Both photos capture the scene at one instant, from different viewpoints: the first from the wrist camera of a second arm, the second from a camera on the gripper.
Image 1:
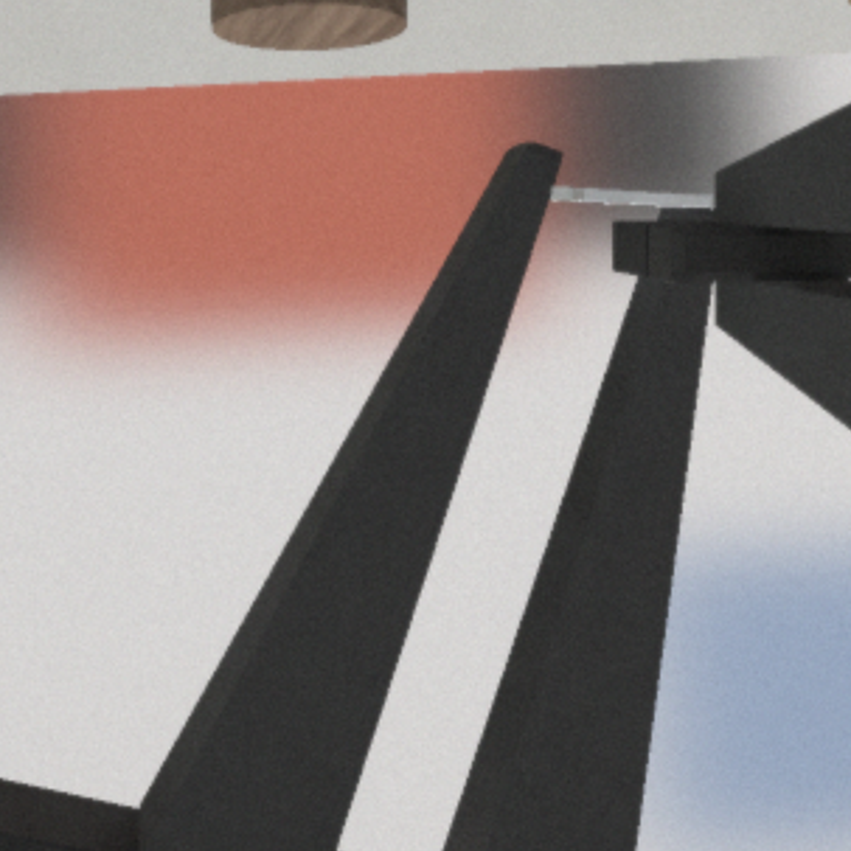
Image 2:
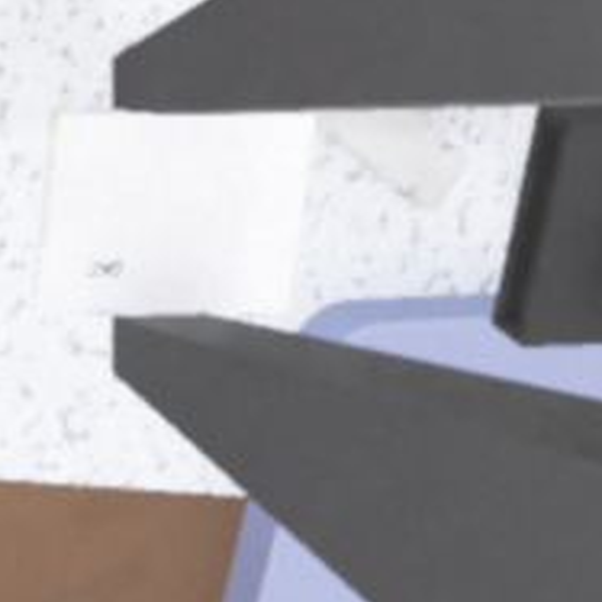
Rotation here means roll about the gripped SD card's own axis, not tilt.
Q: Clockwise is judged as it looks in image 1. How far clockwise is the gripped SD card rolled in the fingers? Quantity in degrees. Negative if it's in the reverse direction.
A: -16

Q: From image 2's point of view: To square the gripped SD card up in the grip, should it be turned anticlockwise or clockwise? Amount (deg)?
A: Anticlockwise, 16 deg
